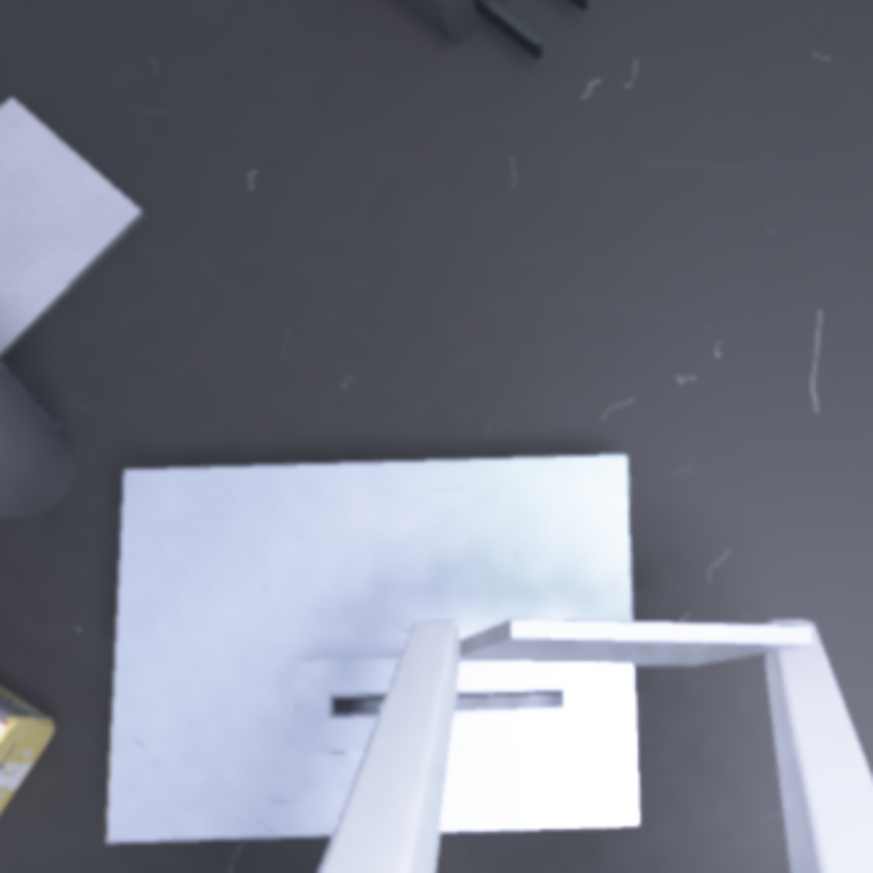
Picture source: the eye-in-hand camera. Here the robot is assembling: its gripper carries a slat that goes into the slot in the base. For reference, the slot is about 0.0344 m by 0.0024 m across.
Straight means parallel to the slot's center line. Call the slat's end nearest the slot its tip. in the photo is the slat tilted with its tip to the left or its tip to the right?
left
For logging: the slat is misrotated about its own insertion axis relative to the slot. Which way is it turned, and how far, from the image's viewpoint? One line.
clockwise 1.7 degrees
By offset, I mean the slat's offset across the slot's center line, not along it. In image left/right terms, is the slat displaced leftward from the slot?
No
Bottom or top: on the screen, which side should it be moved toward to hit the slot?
bottom
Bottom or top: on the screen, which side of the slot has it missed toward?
top
